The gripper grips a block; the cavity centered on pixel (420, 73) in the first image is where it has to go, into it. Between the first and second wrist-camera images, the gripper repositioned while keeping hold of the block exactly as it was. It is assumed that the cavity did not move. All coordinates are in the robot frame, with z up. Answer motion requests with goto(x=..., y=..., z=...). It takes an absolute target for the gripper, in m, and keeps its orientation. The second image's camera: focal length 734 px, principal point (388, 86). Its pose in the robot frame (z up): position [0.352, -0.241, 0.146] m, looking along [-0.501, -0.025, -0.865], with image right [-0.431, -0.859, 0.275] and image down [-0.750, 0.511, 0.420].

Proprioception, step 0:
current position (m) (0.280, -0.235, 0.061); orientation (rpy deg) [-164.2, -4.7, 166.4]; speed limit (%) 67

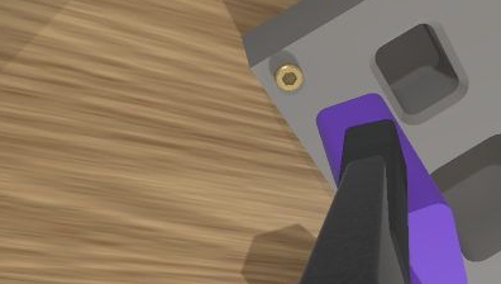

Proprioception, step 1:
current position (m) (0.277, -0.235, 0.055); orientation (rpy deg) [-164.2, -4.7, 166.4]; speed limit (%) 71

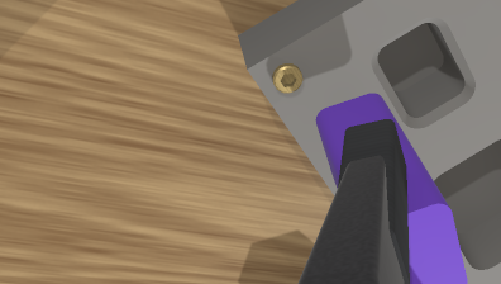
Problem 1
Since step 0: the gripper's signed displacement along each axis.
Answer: (-0.003, 0.000, -0.006)
